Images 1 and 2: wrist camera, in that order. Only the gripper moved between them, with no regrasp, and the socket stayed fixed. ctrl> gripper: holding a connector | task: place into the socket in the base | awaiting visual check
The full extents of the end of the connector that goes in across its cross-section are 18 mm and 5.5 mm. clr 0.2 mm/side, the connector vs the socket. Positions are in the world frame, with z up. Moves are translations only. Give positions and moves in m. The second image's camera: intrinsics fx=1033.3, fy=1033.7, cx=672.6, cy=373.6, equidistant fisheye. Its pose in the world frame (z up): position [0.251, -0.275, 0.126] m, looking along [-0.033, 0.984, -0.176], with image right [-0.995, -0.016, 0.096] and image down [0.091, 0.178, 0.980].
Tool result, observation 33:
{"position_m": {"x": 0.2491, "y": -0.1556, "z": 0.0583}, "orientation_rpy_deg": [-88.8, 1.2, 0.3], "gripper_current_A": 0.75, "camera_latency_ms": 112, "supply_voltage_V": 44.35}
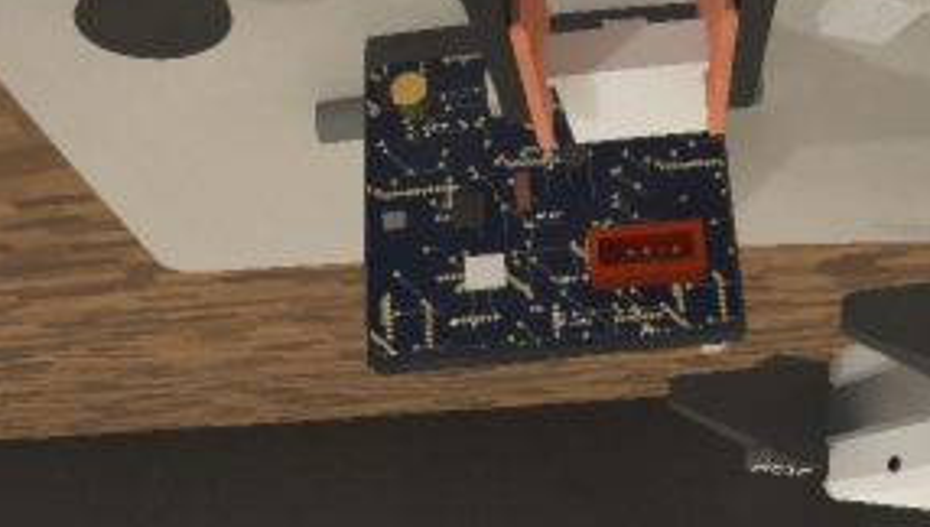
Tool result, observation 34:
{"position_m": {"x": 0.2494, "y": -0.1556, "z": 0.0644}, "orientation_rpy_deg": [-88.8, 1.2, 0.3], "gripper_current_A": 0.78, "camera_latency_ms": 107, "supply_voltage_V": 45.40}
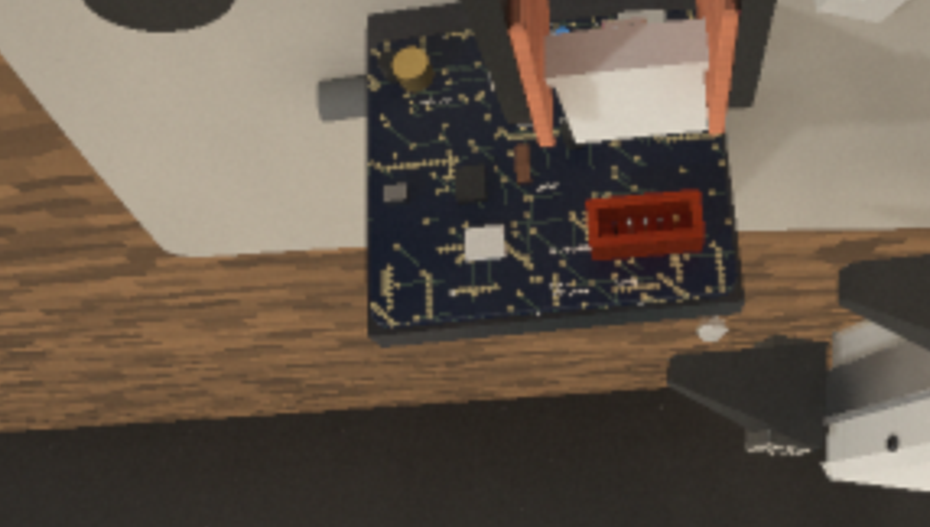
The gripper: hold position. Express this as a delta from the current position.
{"x": 0.0000, "y": 0.0000, "z": 0.0000}
